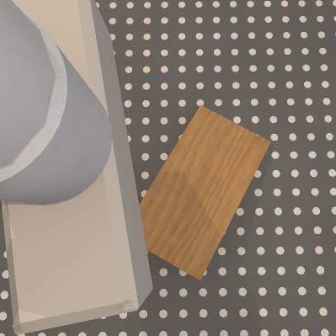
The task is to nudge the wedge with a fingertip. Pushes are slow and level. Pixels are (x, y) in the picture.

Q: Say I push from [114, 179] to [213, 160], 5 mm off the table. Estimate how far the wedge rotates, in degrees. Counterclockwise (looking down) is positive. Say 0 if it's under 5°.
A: -33
